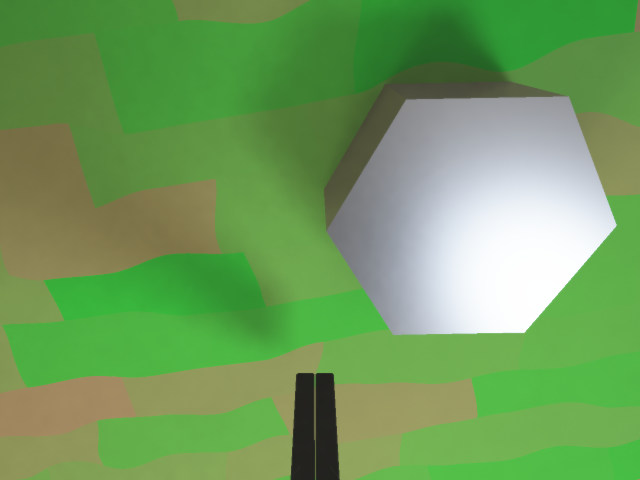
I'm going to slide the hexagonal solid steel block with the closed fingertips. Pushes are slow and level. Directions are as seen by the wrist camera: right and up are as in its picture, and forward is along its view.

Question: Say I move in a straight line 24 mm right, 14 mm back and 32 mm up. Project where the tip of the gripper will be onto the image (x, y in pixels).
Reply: (403, 296)

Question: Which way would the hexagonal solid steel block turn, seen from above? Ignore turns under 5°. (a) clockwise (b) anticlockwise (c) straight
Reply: c
